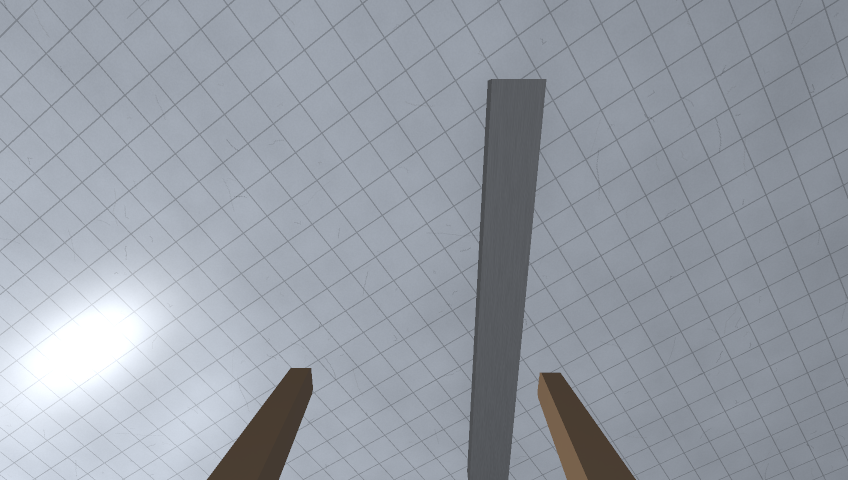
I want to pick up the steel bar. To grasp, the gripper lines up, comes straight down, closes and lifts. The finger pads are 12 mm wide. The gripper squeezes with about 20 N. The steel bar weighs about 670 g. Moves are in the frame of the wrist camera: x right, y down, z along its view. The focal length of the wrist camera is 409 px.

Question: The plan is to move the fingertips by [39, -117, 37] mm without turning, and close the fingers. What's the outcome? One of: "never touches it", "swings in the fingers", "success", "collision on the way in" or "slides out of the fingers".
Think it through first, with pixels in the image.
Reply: Open fingertips: [414, 109] and [598, 111]
Their height above the table: 6 mm
Way in: clear.
The fingers overlap it by 9 mm from their tips.
Width at the pads: 24 mm
Once gripped, the pads press on it head-on.
Weight: about 670 g
Center of mass: [498, 314], 109 mm horizontally from the middle of where it's gripped
That's more twist than the pads can resist.
Answer: swings in the fingers

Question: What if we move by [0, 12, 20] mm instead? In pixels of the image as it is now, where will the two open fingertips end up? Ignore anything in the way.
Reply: [324, 391] and [525, 395]

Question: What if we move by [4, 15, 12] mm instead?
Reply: [329, 405] and [540, 408]

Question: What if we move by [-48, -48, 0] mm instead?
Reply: [190, 254] and [415, 257]

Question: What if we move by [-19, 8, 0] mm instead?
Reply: [264, 399] and [490, 404]
